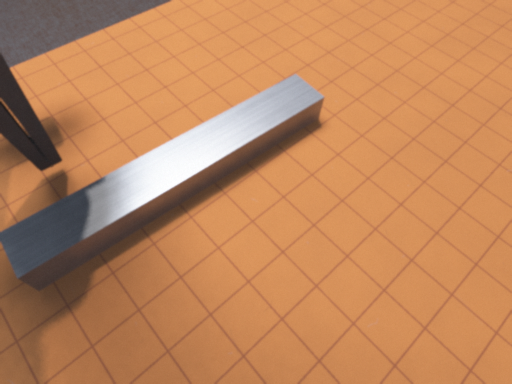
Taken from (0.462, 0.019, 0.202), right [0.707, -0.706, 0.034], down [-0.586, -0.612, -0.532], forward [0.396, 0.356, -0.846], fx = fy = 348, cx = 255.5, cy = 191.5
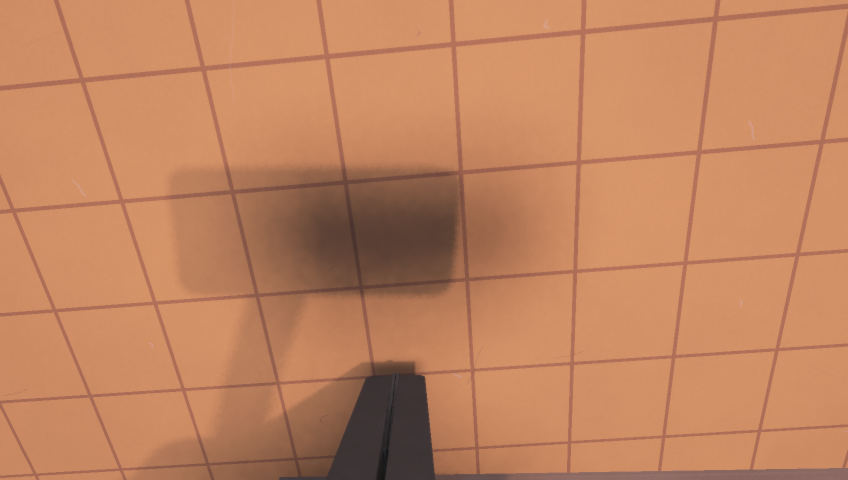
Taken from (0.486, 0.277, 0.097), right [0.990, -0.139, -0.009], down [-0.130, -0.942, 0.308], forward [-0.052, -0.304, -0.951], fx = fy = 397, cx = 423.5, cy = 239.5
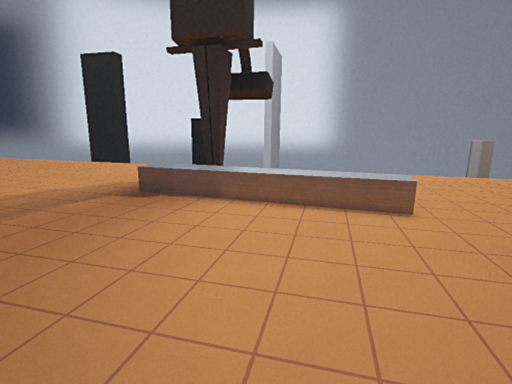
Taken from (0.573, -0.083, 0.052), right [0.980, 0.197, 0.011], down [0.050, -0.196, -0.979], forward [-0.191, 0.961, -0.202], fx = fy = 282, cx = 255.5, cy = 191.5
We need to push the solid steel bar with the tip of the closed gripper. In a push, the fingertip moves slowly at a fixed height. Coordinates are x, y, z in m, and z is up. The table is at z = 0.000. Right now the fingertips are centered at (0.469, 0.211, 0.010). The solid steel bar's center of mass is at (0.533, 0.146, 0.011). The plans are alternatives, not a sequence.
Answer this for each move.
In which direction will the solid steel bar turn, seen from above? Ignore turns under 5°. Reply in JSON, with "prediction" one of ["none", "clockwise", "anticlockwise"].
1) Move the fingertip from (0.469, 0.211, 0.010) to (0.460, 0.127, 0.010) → {"prediction": "anticlockwise"}
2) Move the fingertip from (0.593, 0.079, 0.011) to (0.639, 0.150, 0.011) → {"prediction": "anticlockwise"}
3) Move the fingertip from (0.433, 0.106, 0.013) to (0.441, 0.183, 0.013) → {"prediction": "clockwise"}
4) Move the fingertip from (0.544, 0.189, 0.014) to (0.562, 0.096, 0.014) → {"prediction": "clockwise"}
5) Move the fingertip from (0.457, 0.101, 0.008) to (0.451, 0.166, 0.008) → {"prediction": "clockwise"}
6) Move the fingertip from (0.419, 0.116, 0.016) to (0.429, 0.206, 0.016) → {"prediction": "clockwise"}
